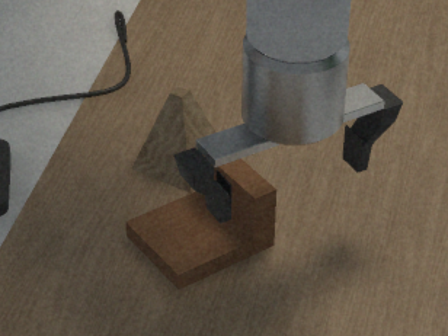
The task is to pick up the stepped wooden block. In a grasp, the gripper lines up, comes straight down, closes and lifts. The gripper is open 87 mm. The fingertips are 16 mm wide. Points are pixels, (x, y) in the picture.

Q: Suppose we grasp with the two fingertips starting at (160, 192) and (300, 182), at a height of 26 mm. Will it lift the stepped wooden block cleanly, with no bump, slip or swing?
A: Yes.
